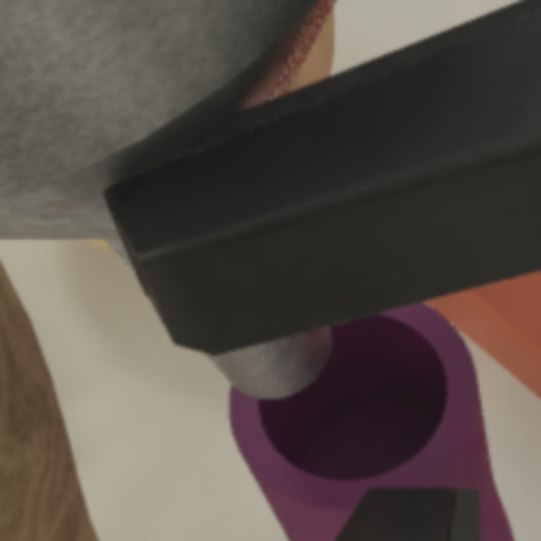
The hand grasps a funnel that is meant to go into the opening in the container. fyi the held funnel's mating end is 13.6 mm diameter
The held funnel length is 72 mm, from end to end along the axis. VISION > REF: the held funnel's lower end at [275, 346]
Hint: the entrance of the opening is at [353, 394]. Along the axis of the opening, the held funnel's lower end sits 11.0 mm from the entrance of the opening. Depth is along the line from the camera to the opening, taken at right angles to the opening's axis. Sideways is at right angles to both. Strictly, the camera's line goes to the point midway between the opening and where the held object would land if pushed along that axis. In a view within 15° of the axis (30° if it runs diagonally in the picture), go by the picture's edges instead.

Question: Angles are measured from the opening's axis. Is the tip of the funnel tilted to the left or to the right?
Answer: The tip is tilted to the right.

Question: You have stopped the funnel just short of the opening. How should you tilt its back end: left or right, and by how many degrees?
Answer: Right, 4.9°

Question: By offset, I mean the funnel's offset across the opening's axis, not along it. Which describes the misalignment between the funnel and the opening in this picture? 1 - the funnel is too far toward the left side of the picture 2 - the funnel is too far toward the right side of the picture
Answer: 1

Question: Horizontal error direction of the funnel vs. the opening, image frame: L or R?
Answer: L

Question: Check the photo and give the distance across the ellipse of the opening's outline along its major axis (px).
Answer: 191

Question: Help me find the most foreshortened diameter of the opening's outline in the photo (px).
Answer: 164

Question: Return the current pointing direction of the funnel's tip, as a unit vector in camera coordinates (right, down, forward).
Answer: [0.10, 0.36, 0.93]

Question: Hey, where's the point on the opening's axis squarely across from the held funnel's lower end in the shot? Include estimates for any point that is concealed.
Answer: [334, 339]
